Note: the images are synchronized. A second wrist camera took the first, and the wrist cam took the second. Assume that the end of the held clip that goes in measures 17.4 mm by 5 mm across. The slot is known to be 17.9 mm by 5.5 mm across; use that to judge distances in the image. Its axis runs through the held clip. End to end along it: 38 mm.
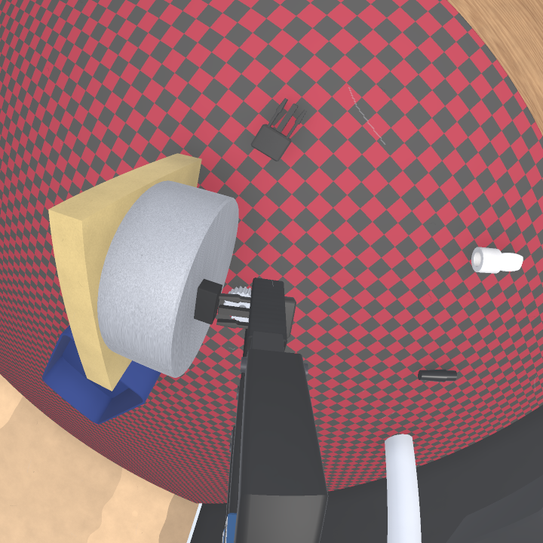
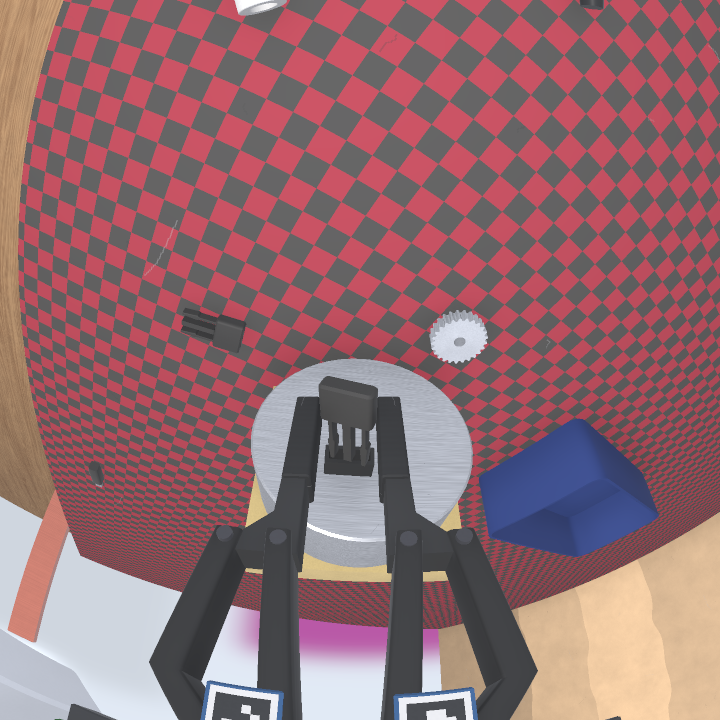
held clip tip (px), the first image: [218, 309]
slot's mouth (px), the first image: [216, 305]
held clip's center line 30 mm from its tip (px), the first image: [276, 316]
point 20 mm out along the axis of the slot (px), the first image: [253, 317]
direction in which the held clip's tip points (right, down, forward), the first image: [-0.99, -0.13, -0.09]
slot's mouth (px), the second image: [349, 454]
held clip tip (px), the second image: [349, 457]
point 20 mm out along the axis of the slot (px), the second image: [353, 426]
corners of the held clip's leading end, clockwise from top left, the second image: [334, 448], [369, 458], [365, 466], [330, 456]
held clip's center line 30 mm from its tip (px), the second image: [348, 403]
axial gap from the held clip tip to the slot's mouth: 2 mm
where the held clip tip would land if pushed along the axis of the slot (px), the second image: [349, 459]
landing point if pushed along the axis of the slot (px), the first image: [215, 308]
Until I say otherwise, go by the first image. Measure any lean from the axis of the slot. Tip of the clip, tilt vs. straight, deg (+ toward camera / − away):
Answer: 3°
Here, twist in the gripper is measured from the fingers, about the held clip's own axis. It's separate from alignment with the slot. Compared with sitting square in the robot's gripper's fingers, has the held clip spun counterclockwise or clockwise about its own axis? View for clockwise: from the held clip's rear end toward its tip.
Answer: clockwise
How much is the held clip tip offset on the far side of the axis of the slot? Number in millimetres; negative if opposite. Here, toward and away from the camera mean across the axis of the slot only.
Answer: -2
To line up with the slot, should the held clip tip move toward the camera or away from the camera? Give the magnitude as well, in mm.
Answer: away, 2 mm
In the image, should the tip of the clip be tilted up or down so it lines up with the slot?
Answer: up
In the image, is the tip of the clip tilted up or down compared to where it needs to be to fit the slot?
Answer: down
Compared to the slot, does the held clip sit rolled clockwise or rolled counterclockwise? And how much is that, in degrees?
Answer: clockwise, 20 deg
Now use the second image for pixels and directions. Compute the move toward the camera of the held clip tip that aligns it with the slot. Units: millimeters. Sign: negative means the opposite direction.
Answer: -3
